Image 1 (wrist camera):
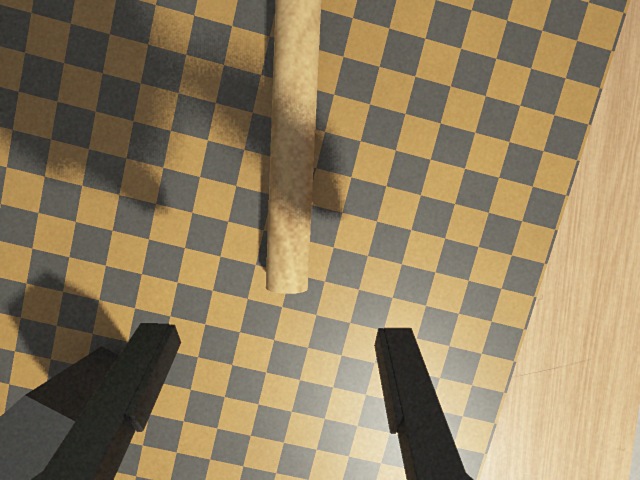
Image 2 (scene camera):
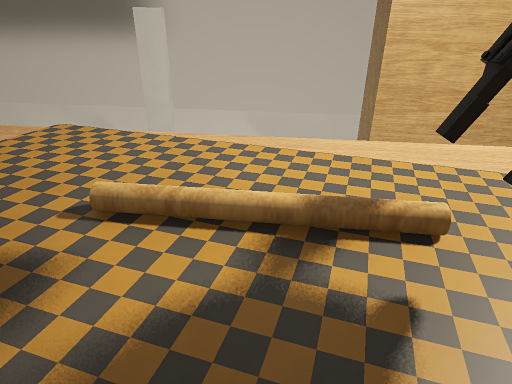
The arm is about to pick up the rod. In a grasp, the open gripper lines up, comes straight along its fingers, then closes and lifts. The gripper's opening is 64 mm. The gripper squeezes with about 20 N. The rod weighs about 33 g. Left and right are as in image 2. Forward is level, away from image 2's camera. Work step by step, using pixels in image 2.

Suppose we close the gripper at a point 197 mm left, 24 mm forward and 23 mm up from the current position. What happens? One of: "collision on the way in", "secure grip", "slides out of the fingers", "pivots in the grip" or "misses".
Open fingertips: [66, 112] and [127, 90]
Their height above the table: 69 mm
Way in: clear.
Between the pads: nothing. They close 96 mm to the side of it.
Answer: misses
